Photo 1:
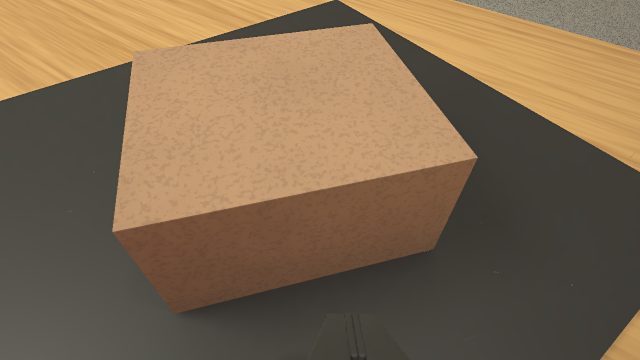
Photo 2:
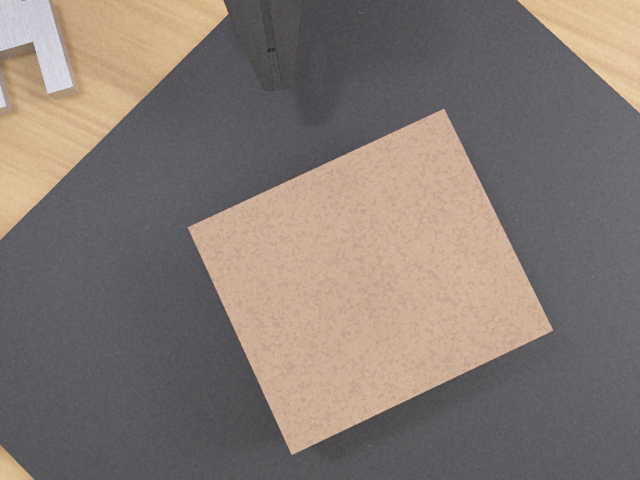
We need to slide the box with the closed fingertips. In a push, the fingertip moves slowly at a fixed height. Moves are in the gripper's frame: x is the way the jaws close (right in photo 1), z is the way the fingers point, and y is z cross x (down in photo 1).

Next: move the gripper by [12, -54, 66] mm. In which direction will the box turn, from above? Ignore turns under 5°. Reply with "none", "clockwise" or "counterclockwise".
counterclockwise
